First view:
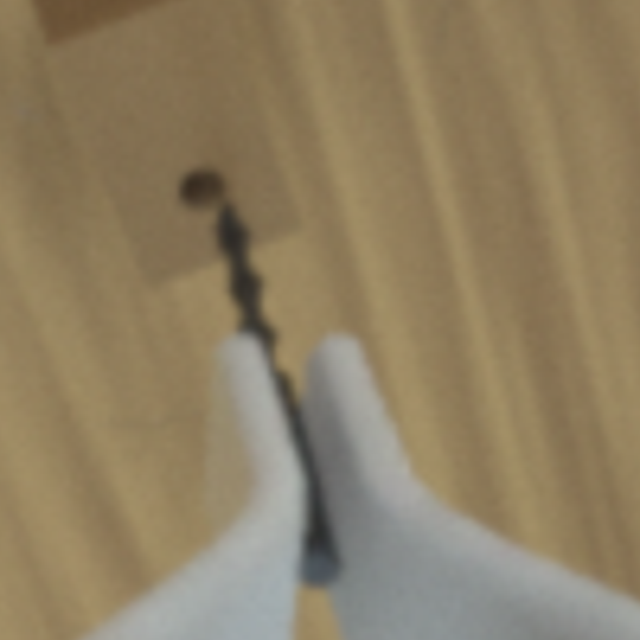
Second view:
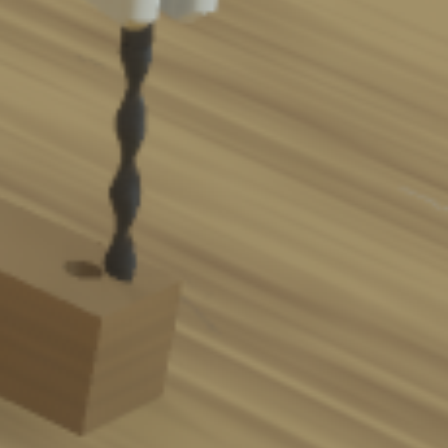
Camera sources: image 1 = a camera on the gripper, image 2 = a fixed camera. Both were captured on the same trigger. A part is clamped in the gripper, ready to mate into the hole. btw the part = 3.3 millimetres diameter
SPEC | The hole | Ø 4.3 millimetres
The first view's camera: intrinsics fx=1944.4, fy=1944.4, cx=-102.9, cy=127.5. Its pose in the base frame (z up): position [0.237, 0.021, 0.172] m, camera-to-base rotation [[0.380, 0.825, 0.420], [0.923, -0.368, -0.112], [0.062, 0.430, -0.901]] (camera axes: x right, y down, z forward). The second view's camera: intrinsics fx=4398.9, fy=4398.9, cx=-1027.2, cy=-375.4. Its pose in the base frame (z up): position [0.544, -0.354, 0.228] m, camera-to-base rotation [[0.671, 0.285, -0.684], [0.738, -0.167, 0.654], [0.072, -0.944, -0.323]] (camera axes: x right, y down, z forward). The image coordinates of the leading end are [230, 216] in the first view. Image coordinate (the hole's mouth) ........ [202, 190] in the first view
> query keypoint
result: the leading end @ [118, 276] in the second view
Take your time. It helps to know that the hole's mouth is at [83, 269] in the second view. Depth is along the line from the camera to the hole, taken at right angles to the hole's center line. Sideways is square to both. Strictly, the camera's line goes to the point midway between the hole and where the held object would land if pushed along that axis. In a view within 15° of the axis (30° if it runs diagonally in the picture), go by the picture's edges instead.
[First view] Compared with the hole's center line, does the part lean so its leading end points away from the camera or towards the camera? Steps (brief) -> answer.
If it were straight, the part would be seen about 31° from end-on
It's seen about 29° from end-on
Its tail end leans 31 - 29 = 2° towards the camera, so its leading end points away from the camera
Final answer: Away

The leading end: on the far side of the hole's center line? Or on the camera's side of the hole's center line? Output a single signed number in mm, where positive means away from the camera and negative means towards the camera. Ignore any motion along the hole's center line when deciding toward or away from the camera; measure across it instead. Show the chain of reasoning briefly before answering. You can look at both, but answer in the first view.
The first view: leading end at [230, 216], hole at [202, 190]
The second view: leading end at [118, 276], hole at [83, 269]
Let g be the gap along the axis, d the offset away from the first view's camera, and s the offset to the right in the first view
s ≈ 1.3 mm
In the first view it looks 3.1 mm out along the axis: 0.5 g + 0.87 d - 0.01 s = 3.1
In the second view it looks 0.0 mm out along the axis: 0.91 g - 0.2 d + 0.38 s = 0.0
Solving: g = 0.2 mm, d = 3.5 mm
Final answer: 3.5

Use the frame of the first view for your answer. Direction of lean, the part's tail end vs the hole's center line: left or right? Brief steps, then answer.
Leading end at [230, 216]
30 mm back along its center line: [276, 405]
If it were straight, that would be at [317, 405]
The difference has a component of 37.0 px left
At about 13.56 px/mm, that's 37.0 / 13.56 = 2.7 mm
Its tail end leans asin(2.7 / 30) = 5° that way, so its leading end points right
Final answer: Left
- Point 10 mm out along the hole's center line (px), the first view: [226, 245]
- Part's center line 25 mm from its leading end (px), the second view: [135, 63]
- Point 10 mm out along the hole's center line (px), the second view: [97, 184]
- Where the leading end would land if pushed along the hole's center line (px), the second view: [118, 278]
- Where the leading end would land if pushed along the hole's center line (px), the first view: [229, 214]

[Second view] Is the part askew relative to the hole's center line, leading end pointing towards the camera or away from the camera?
Away

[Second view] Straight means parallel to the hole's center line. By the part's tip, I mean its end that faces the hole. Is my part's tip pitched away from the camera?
Yes.
